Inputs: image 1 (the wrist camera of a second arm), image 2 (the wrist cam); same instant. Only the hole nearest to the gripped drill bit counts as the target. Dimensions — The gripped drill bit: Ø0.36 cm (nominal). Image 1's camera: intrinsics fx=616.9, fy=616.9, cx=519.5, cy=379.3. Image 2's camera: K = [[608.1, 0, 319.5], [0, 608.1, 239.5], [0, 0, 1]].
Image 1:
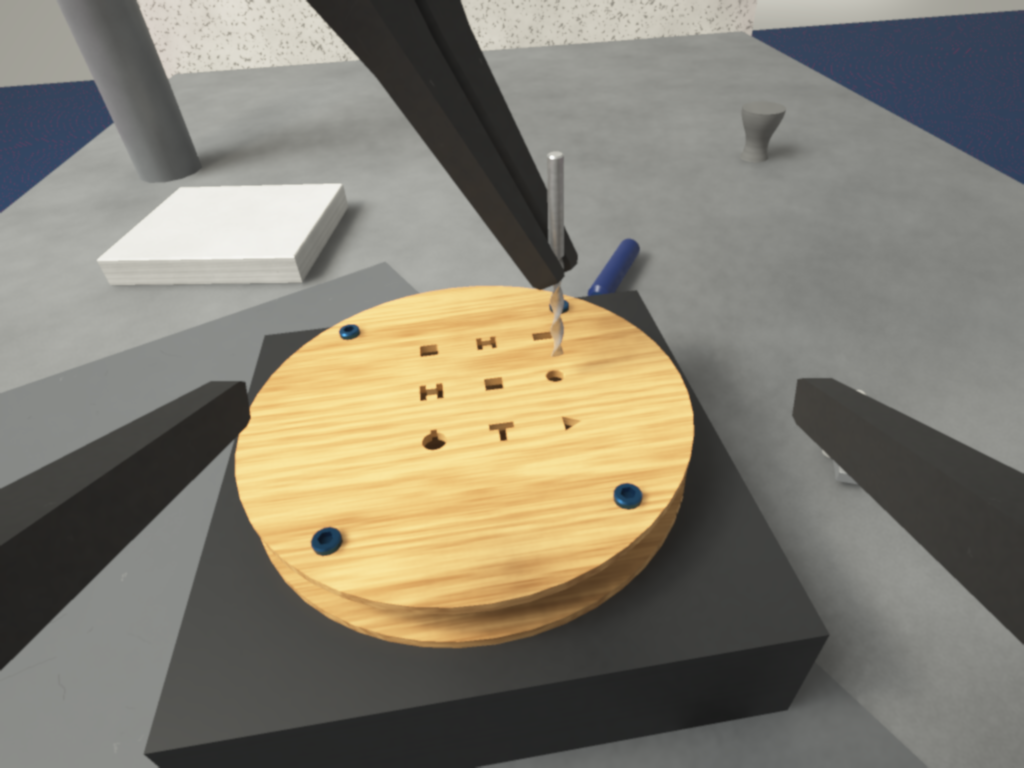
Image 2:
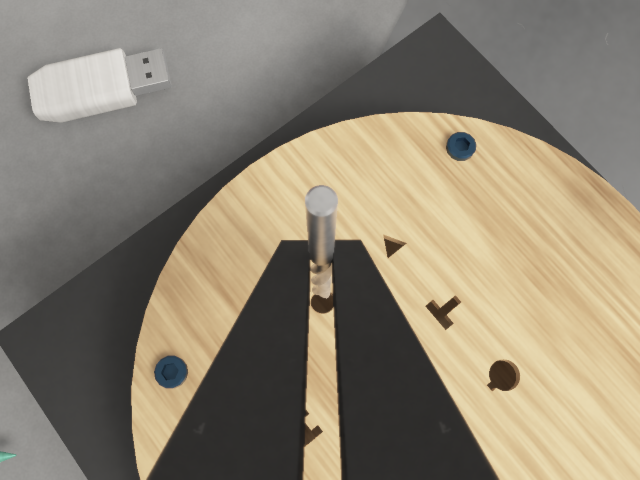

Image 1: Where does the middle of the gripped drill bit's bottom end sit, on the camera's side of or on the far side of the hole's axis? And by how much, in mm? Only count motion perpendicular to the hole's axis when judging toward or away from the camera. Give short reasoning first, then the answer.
Bottom at [557, 354], hole at [555, 375]
Gap along the axis ≈ 7.3 mm
Pushed straight in, it lands at [557, 375]
Its miss has a component of 0.1 px towards the camera
Scale that way ≈ 2.35 px/mm
Offset = 0.1 / 2.35 = 0.0 mm
=> 0.0 mm
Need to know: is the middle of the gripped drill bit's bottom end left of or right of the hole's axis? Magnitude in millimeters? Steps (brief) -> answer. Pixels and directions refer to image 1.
Bottom at [557, 354], hole at [555, 375]
Gap along the axis ≈ 7.3 mm
Pushed straight in, it lands at [557, 375]
Its miss has a component of 2.2 px right
Scale that way ≈ 3.67 px/mm
Offset = 2.2 / 3.67 = 0.6 mm
=> Right, 0.6 mm
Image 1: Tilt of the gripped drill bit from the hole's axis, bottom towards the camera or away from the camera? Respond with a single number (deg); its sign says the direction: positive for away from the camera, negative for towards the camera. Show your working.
Bottom at [557, 354]
50 mm back along its center line: [555, 169]
If it were straight, that would be at [555, 169]
The difference has a component of 0.1 px towards the camera
At about 1.81 px/mm, that's 0.1 / 1.81 = 0.1 mm
Its rear end leans asin(0.1 / 50) = 0° that way
=> 0
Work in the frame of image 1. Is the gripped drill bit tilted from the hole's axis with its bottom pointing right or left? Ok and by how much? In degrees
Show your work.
Bottom at [557, 354]
50 mm back along its center line: [555, 169]
If it were straight, that would be at [555, 169]
The difference has a component of 0.1 px left
At about 4.71 px/mm, that's 0.1 / 4.71 = 0.0 mm
Its rear end leans asin(0.0 / 50) = 0° that way
=> 0°
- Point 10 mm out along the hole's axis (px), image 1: [554, 346]
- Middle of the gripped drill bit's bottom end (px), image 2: [321, 291]
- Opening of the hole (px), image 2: [322, 300]
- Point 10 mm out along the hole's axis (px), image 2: [322, 291]
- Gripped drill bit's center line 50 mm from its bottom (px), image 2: [321, 209]
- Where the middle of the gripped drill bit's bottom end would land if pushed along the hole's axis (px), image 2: [321, 298]
